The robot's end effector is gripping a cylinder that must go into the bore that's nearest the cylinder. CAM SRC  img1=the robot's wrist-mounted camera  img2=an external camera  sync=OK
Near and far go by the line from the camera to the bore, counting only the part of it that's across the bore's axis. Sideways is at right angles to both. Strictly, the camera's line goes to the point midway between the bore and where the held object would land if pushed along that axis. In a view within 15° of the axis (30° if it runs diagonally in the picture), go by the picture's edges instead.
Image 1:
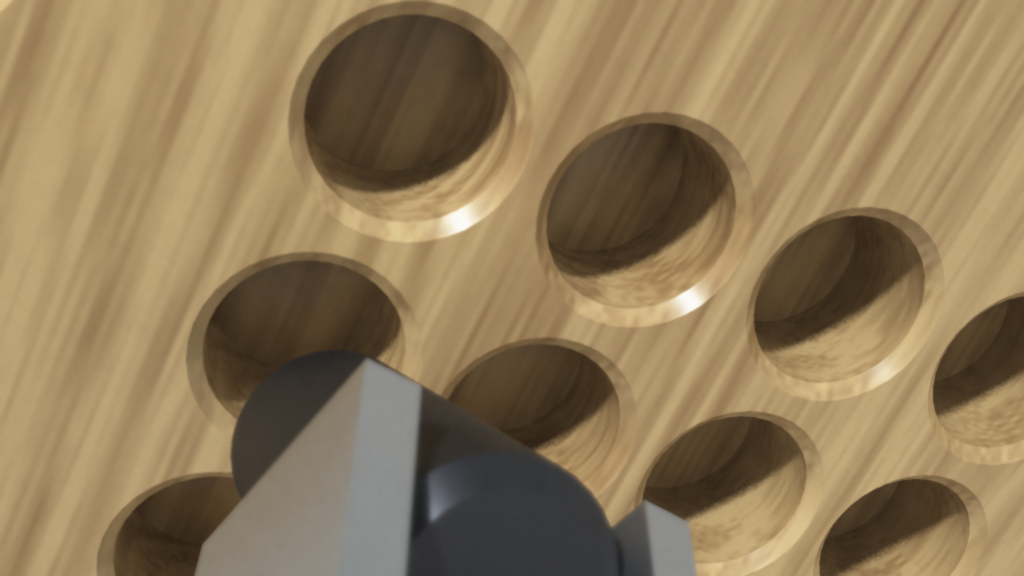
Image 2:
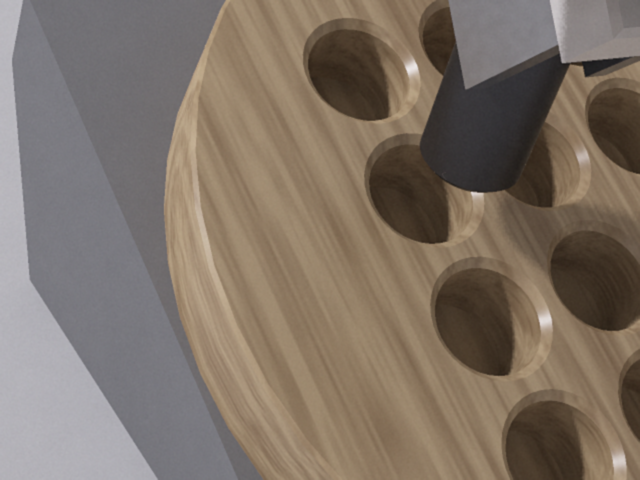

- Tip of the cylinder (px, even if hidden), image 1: (326, 443)
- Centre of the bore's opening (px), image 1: (306, 359)
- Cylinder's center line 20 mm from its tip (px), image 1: (385, 498)
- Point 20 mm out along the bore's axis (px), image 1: (317, 456)
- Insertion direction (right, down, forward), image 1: [-0.21, -0.40, 0.89]
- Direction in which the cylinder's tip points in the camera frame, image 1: [-0.40, -0.12, 0.91]
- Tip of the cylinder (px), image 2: (467, 164)
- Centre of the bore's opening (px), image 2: (425, 189)
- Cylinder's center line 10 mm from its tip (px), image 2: (484, 122)
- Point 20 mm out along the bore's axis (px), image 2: (468, 136)
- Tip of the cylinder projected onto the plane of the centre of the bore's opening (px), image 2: (440, 196)
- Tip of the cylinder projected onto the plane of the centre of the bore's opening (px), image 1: (318, 383)

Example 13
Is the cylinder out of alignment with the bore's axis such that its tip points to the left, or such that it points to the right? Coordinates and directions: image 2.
Right

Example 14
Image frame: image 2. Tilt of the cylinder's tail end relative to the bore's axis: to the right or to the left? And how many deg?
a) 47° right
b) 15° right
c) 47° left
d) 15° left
d

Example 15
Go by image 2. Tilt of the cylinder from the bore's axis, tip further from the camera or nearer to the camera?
Nearer

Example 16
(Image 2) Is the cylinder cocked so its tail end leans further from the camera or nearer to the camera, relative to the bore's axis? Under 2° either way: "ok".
Further

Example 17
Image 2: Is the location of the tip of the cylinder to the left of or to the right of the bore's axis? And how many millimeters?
3.1 mm right

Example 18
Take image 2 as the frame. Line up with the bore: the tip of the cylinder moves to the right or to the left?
Left

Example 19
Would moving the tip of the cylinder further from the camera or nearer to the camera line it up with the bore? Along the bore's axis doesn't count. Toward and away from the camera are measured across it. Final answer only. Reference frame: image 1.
Nearer

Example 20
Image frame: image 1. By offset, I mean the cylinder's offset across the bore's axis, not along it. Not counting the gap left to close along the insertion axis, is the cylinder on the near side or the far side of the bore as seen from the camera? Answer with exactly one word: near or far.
far
